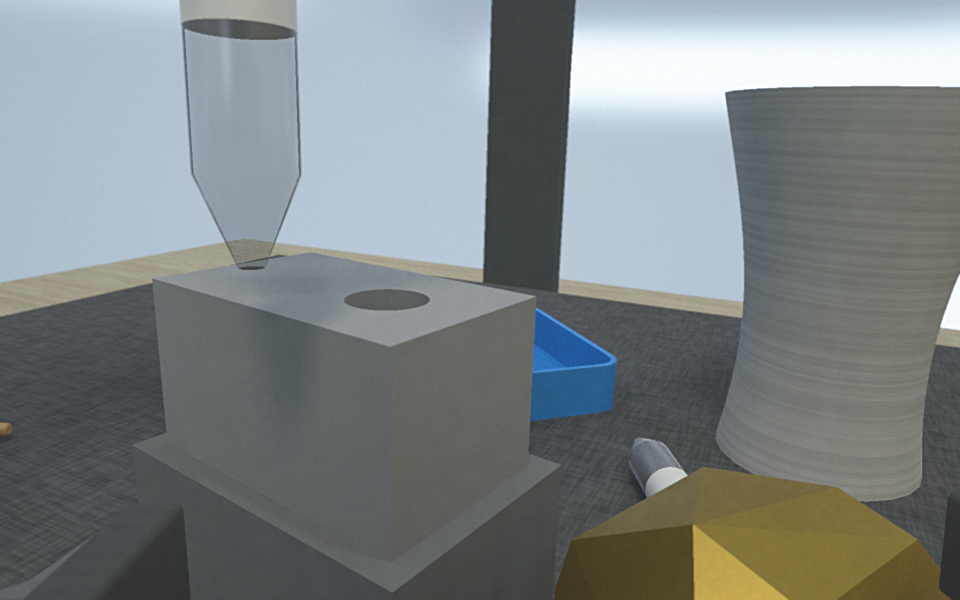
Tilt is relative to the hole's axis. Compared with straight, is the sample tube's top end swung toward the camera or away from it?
The top end is swung away from the camera.

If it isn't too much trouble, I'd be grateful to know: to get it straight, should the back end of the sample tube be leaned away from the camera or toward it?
Toward

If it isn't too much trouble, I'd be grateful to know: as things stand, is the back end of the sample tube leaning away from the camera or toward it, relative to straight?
Away

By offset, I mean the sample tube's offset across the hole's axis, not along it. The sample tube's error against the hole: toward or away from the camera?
Toward

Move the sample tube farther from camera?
Yes

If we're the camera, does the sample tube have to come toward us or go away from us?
away from us

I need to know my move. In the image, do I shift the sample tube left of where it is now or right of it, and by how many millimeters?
Right of it, 21.0 mm
